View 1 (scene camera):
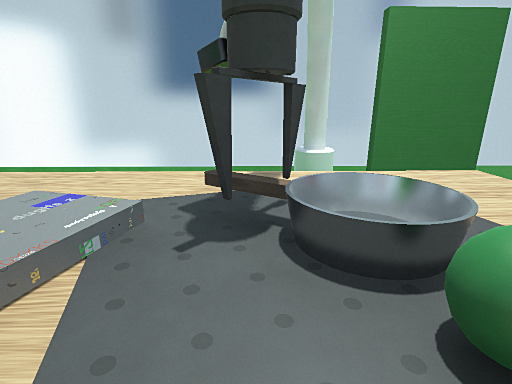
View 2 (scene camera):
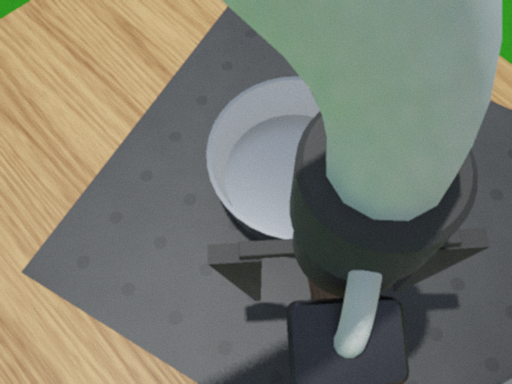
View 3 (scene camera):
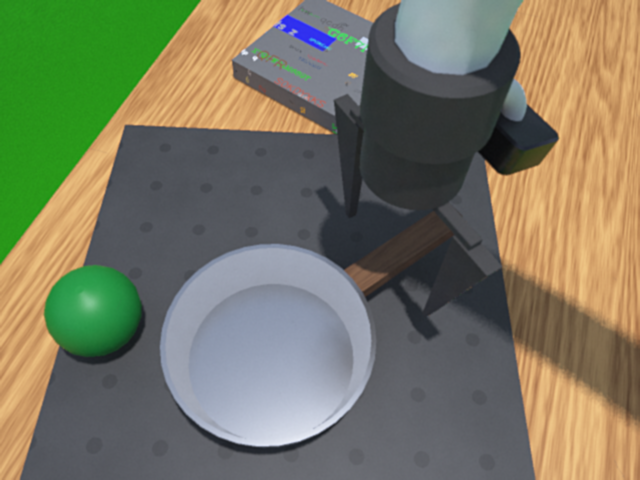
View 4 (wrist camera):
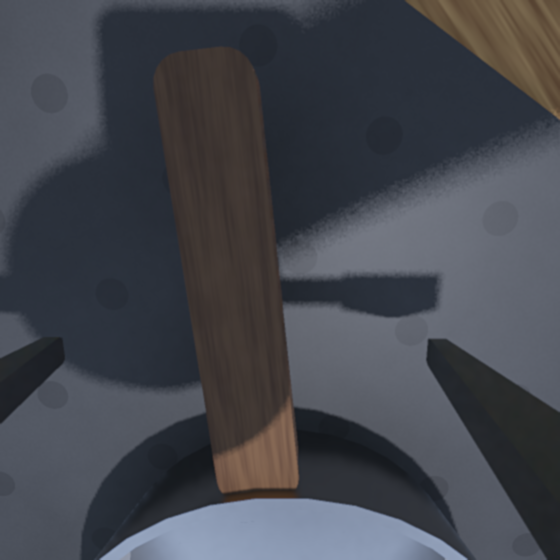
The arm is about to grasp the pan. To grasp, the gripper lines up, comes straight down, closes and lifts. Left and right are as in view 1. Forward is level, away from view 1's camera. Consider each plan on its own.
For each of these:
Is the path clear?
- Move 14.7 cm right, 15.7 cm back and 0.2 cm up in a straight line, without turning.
No.
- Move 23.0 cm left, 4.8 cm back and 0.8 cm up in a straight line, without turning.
No.
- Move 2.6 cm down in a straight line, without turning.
Yes.
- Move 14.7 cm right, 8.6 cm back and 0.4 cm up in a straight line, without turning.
No.
